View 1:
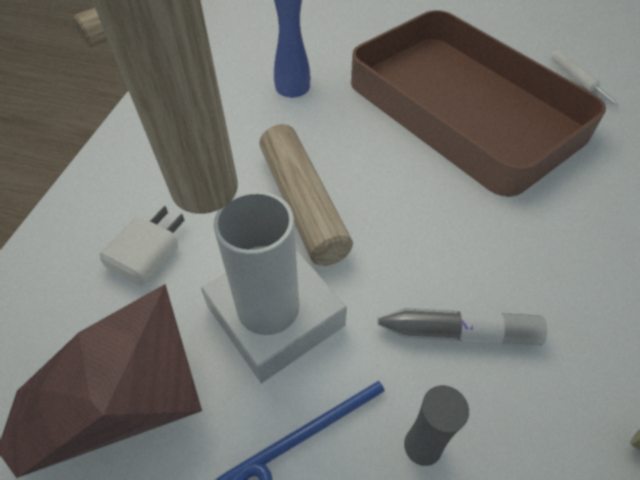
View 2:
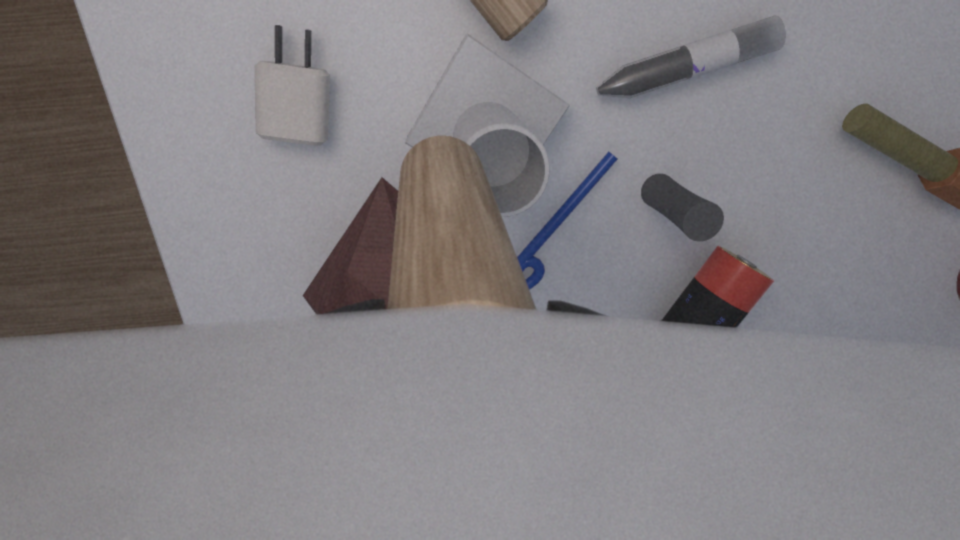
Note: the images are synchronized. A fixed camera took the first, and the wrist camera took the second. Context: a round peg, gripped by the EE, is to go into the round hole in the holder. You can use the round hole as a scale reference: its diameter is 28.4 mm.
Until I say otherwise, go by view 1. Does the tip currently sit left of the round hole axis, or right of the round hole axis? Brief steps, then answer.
Tip at (205, 189), round hole at (253, 220)
Gap along the axis ≈ 9.2 mm
Pushed straight in, it lands at (209, 204)
Its miss has a component of 39.8 px left
Scale that way ≈ 2.53 px/mm
Offset = 39.8 / 2.53 = 15.7 mm
Final answer: left
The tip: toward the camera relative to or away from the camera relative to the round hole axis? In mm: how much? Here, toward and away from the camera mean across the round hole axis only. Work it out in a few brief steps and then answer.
View 1: tip at (205, 189), round hole at (253, 220)
View 2: tip at (441, 175), round hole at (503, 172)
Let g be the gap along the axis, d the offset away from view 1's camera, and s the offset to the right in view 1
s ≈ -15.7 mm
In view 1 it looks 15.2 mm out along the axis: 0.63 g + 0.78 d + 0.05 s = 15.2
In view 2 it looks -7.3 mm out along the axis: 0.24 g - 0.95 d - 0.18 s = -7.3
Solving: g = 9.3 mm, d = 13.0 mm
Final answer: away, 13.0 mm
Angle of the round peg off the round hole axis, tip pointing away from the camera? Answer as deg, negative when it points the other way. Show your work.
If it were straight, the round peg would be seen about 43° from end-on
It's seen about 38° from end-on
Its tail end leans 43 - 38 = 5° toward the camera, so its tip points away from the camera
Final answer: 5
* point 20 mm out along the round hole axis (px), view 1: (247, 186)
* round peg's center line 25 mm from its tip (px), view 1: (192, 146)
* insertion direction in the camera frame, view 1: [0.00, 0.59, 0.81]
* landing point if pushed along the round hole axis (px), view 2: (442, 169)
